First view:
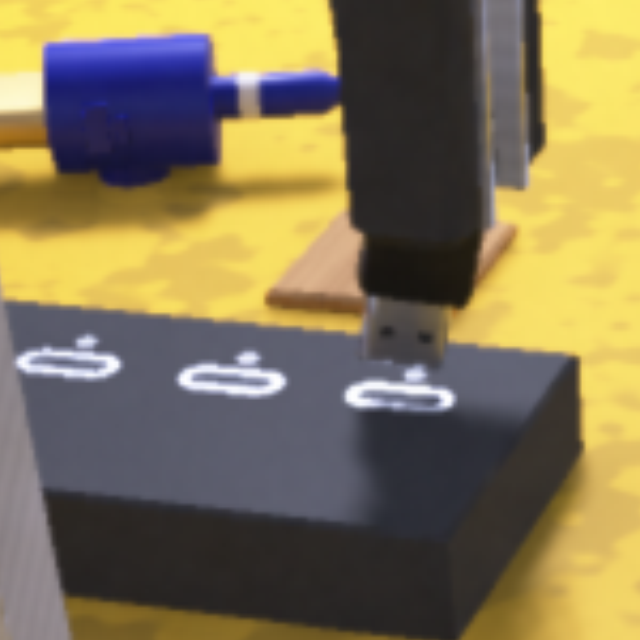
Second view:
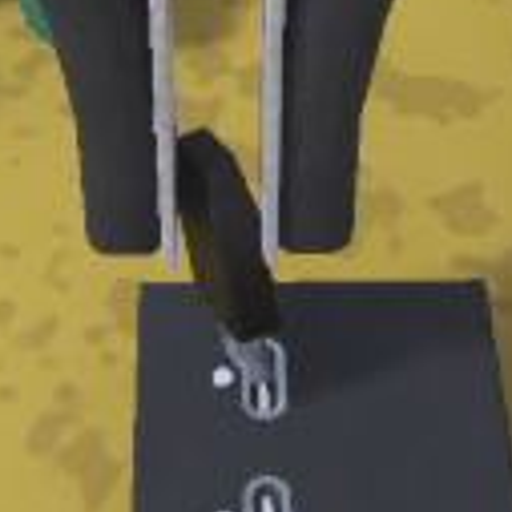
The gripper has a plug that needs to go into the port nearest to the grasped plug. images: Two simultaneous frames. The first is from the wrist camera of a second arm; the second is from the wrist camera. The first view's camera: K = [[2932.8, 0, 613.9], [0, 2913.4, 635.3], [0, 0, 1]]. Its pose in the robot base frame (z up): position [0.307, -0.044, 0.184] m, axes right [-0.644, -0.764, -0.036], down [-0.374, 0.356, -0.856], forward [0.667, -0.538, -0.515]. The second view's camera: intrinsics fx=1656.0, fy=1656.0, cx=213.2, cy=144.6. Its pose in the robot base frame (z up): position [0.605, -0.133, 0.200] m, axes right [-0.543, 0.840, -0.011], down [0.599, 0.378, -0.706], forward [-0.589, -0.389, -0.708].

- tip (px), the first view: (399, 362)
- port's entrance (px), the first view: (399, 397)
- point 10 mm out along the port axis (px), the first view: (392, 302)
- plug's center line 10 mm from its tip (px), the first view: (417, 264)
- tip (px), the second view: (249, 363)
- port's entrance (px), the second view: (263, 378)
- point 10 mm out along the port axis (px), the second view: (264, 317)
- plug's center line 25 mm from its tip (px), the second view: (208, 165)
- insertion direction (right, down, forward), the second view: [0.01, 0.71, 0.71]
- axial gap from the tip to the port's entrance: 3.1 mm
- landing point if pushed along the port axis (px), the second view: (249, 381)
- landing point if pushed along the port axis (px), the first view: (401, 390)

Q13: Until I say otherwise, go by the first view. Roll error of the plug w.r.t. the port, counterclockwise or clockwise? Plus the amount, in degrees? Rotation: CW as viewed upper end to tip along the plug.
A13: counterclockwise, 26 degrees

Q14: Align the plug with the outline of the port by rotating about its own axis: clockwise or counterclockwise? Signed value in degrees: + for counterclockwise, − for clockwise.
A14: -26

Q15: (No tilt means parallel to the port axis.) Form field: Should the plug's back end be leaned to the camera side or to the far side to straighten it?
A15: The back end should be leaned 4° to the camera side.

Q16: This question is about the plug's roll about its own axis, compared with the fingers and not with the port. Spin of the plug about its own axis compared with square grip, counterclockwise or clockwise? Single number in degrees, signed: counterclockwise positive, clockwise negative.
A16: 25

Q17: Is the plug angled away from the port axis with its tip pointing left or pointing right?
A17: left

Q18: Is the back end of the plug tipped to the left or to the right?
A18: right

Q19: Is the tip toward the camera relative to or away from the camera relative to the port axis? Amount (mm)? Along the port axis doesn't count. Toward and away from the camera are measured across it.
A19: away, 1.5 mm

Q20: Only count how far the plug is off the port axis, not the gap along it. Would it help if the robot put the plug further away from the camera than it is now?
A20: No
